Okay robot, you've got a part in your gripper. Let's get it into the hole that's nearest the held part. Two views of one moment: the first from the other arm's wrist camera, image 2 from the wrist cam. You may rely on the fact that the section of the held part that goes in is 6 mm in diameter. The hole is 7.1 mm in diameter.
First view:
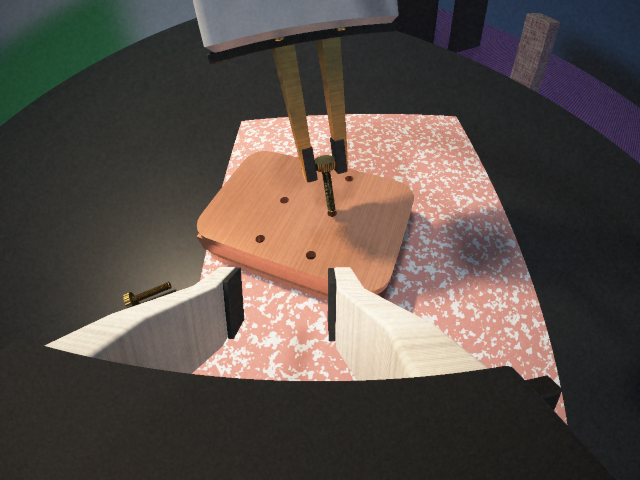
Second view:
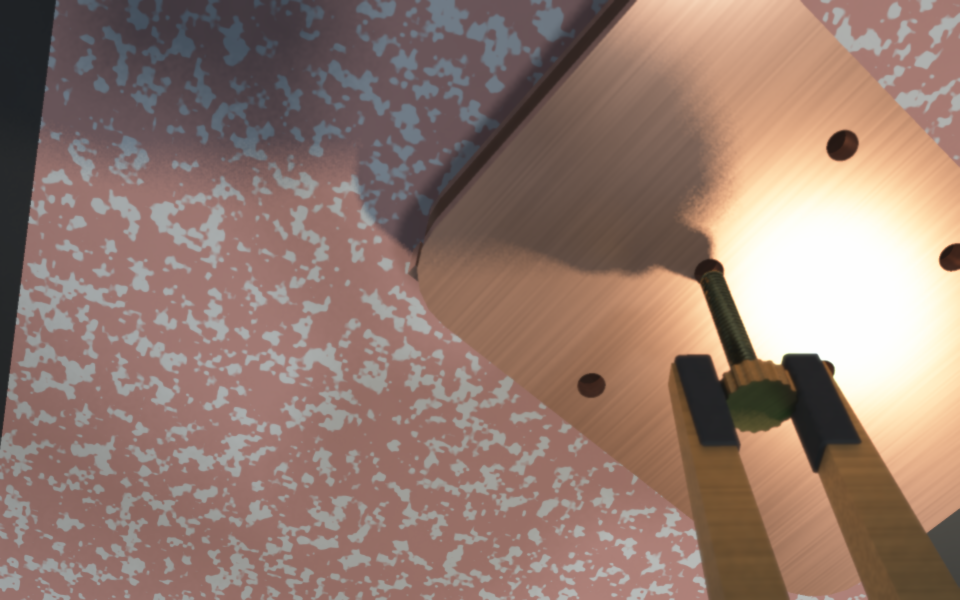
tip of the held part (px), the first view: [331, 209]
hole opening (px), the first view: [332, 213]
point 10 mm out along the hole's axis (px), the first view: [331, 204]
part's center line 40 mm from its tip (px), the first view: [324, 161]
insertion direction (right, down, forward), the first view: [0.05, 0.59, 0.81]
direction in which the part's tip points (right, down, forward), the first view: [0.14, 0.75, 0.65]
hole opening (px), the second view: [709, 272]
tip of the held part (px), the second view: [712, 280]
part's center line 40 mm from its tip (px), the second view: [758, 401]
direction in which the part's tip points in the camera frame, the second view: [0.00, -0.60, 0.80]
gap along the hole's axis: 3 mm
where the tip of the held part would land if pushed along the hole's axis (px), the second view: [709, 275]
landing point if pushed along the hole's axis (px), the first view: [331, 212]
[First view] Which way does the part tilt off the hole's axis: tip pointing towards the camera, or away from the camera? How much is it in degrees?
towards, 13°
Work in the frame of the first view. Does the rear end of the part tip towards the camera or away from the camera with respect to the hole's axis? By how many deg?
away, 13°
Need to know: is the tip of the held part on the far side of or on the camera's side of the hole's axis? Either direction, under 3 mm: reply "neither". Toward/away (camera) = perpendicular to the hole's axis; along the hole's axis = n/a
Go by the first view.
neither
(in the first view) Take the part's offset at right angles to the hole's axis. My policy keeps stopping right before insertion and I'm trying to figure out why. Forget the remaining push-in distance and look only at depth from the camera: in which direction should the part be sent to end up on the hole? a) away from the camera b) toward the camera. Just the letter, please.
b
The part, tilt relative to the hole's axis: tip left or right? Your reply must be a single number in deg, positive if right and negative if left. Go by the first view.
5
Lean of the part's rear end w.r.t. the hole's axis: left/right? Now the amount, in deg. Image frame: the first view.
left, 5°
